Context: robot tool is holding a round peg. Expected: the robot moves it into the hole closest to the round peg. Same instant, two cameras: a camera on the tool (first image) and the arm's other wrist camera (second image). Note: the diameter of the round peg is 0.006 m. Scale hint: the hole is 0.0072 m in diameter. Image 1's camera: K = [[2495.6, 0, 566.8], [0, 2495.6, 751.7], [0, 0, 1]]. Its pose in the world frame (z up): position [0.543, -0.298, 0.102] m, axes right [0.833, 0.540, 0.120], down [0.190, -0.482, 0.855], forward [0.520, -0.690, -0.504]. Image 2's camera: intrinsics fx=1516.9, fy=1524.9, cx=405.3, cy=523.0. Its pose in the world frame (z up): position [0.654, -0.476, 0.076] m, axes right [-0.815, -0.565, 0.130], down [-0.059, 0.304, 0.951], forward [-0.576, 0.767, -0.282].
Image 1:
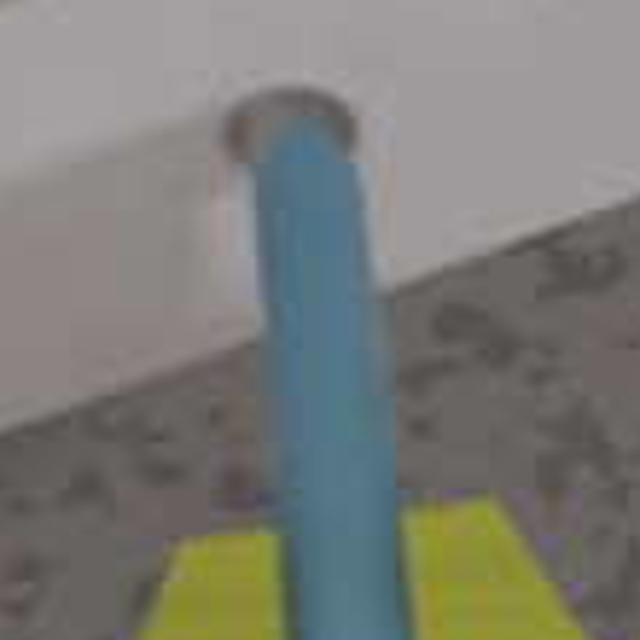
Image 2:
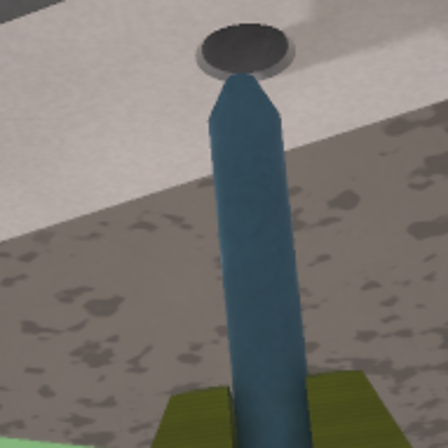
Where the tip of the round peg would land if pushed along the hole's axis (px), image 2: [238, 66]
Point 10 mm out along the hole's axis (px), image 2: [258, 161]

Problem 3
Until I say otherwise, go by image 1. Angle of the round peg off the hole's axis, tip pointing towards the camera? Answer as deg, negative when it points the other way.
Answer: -1
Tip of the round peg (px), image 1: [302, 139]
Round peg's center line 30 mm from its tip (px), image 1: [351, 593]

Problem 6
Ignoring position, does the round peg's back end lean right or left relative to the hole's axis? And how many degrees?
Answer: Right, 1°
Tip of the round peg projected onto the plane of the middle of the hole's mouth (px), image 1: [300, 119]
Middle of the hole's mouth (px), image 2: [245, 54]
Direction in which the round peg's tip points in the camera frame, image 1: [-0.13, -0.85, 0.51]
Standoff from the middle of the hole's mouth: 1.5 mm
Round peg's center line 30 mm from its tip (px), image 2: [274, 421]

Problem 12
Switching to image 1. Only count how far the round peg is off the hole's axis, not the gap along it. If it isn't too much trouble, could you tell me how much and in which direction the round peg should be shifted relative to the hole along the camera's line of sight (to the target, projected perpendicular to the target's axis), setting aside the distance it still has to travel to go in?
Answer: 1.7 mm away from the camera

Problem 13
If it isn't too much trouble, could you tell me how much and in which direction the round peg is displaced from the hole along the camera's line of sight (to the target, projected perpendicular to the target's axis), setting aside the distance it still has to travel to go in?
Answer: 1.7 mm toward the camera
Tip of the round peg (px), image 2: [240, 82]
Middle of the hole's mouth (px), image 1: [290, 142]
